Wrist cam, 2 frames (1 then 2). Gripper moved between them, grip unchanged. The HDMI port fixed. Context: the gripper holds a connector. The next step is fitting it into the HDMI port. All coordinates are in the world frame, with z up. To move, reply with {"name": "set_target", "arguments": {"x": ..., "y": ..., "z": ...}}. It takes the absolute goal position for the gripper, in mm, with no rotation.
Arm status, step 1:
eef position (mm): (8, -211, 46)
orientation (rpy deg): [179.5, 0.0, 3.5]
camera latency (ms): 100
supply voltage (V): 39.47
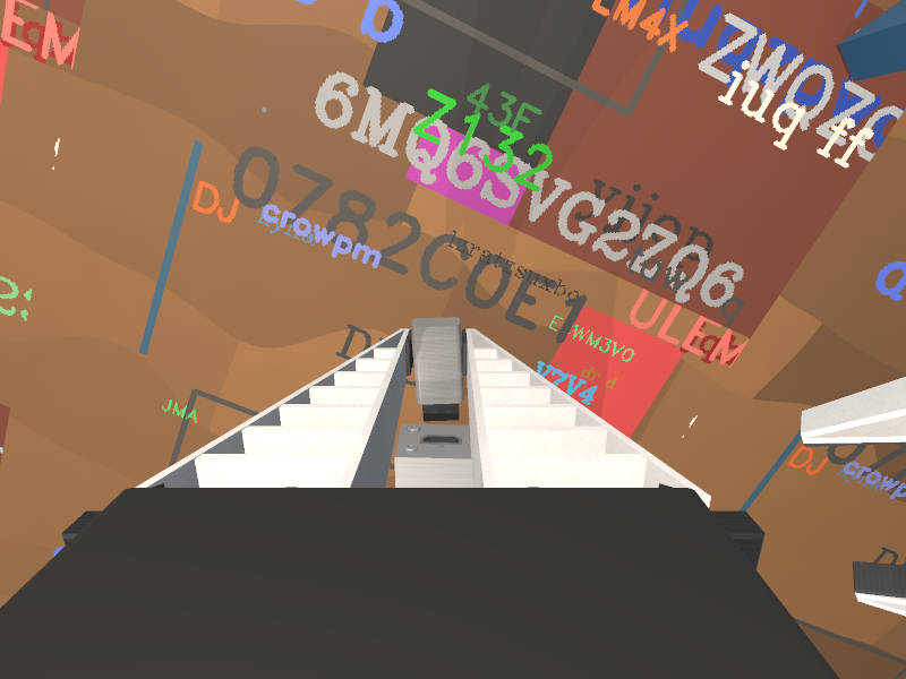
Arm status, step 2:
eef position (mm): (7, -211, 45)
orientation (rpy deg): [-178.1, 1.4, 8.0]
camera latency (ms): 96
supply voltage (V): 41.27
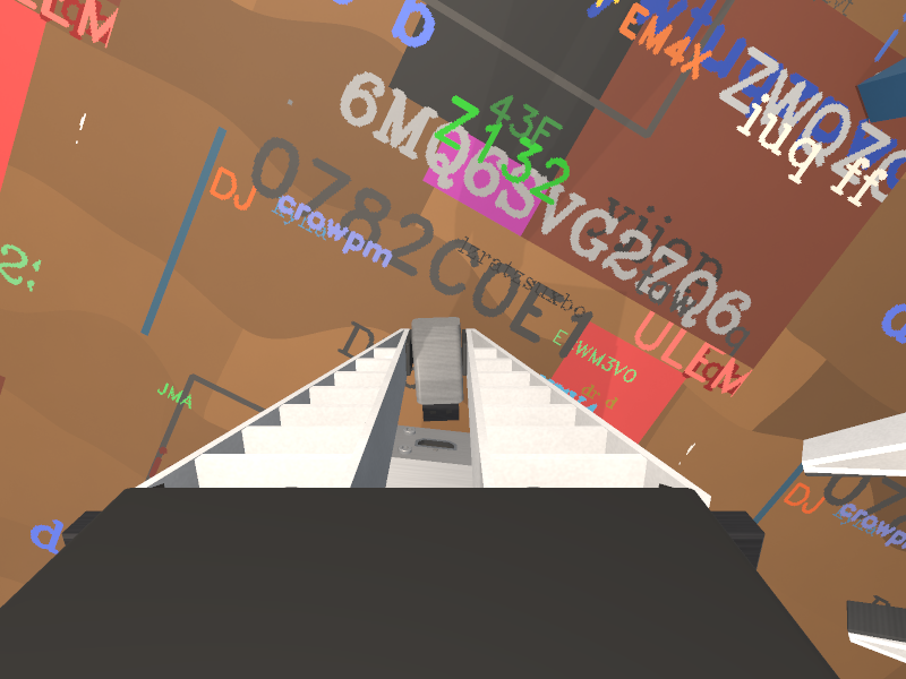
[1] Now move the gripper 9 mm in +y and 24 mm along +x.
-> {"name": "set_target", "arguments": {"x": 31, "y": -202, "z": 45}}
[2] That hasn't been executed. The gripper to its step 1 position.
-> {"name": "set_target", "arguments": {"x": 8, "y": -211, "z": 46}}
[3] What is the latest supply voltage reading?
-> 41.27 V
